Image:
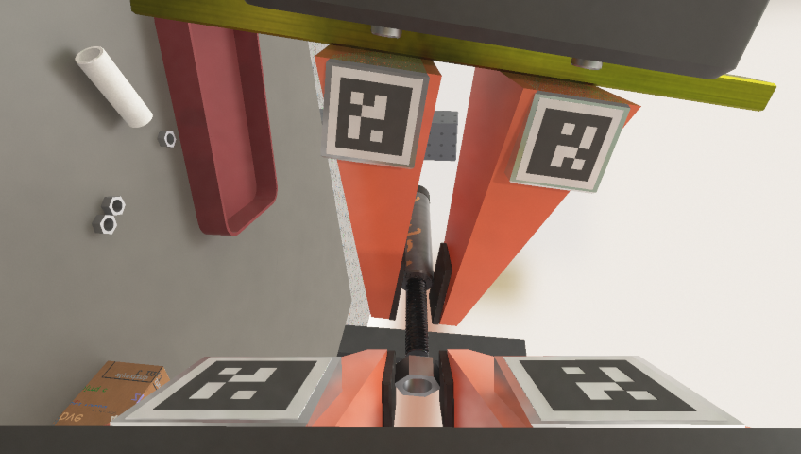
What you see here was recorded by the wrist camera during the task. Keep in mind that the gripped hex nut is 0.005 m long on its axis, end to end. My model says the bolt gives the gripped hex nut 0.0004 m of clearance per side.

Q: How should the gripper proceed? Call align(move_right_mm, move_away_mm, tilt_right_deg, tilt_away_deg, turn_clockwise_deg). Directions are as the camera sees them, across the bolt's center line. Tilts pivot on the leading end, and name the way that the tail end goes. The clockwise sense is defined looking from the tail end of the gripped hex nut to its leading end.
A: align(0.0, 0.0, 0, 0, 0)
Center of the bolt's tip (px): [417, 356]
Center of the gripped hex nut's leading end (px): [417, 366]
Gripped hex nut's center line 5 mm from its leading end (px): [417, 385]
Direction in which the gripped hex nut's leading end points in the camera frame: [0.02, -0.65, 0.76]
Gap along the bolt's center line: 0.0025 m
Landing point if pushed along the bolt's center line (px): [417, 356]
